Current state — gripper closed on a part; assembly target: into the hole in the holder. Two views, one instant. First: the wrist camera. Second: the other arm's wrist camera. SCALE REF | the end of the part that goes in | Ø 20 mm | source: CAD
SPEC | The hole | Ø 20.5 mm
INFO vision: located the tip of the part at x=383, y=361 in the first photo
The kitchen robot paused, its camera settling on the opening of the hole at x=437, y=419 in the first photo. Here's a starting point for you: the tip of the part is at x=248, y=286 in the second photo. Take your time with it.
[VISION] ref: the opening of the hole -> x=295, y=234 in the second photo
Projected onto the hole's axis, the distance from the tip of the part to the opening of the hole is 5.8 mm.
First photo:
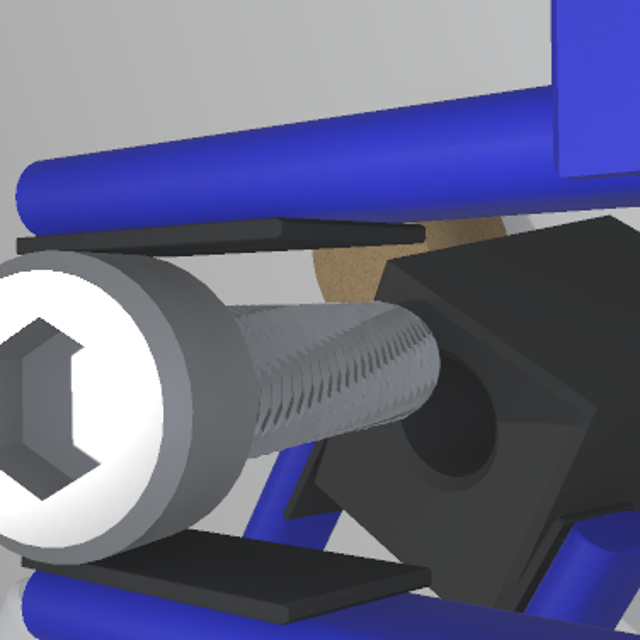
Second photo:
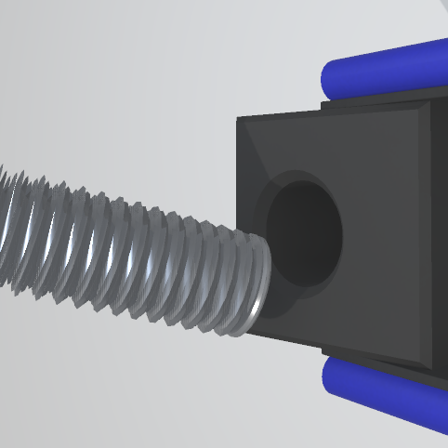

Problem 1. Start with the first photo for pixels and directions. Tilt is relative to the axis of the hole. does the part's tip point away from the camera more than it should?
yes
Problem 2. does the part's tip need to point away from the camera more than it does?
no
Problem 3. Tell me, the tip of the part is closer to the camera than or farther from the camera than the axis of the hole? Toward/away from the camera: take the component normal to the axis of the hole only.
farther
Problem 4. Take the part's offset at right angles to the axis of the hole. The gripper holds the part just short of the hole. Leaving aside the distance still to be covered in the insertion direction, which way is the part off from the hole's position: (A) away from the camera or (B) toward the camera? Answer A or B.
A
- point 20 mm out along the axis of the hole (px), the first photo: x=351, y=445
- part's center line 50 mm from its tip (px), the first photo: x=261, y=378
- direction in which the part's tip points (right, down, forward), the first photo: [0.51, 0.00, 0.86]
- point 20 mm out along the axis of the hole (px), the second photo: x=210, y=242
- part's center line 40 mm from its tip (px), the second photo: x=24, y=233
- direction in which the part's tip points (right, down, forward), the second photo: [0.83, 0.30, 0.48]
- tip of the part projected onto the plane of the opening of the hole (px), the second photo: x=271, y=282
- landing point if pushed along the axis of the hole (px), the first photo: x=407, y=355
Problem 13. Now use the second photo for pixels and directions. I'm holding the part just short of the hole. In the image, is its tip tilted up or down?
Down
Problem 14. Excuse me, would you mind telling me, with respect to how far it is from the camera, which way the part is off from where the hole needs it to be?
Too far from the camera
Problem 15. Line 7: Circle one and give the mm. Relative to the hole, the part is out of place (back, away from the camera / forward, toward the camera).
Back, away from the camera, 8 mm
